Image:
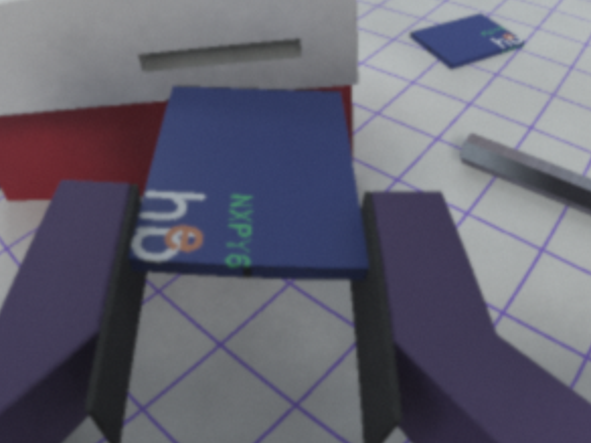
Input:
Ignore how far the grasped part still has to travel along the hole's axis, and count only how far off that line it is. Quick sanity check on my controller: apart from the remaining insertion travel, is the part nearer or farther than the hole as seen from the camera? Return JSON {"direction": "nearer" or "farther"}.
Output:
{"direction": "farther"}
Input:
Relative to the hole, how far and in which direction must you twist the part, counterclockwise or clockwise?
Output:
Twist it 8° counterclockwise.
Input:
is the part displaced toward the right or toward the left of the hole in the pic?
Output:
toward the right
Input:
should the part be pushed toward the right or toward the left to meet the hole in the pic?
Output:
toward the left
